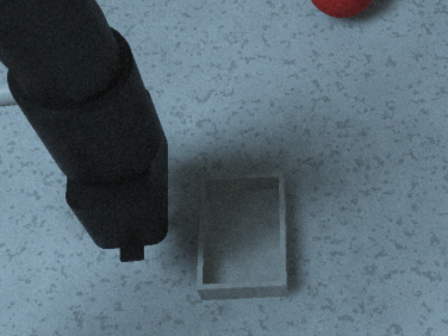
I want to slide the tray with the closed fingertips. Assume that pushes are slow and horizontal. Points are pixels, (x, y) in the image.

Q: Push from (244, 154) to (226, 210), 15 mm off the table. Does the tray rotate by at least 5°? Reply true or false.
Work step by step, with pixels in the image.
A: In the image, it goes mostly down.
The center of mass is at (244, 236). Projected to the push's height, it's at (242, 232).
The push's line passes left of the center of mass.
Pushing down, left of the center of mass, turns it counterclockwise.
Answer: true
